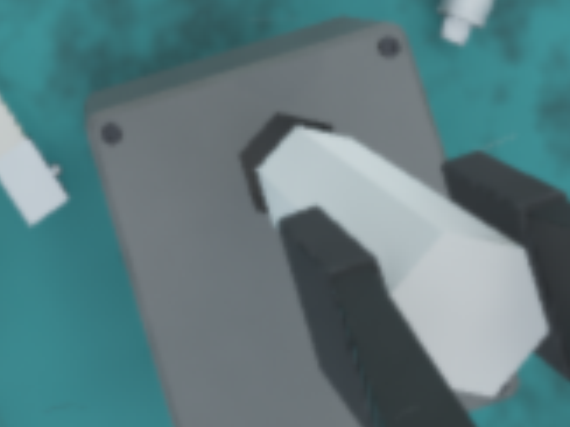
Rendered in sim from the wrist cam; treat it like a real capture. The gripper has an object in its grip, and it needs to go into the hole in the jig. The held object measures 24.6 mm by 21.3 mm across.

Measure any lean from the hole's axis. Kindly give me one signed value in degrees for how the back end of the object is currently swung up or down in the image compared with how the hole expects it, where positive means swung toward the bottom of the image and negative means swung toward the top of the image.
+4.1°
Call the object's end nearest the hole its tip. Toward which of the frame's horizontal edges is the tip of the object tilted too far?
Toward the top edge
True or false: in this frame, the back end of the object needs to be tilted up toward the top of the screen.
True
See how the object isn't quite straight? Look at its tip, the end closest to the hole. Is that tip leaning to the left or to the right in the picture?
Left
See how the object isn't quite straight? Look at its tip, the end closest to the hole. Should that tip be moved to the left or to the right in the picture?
Right
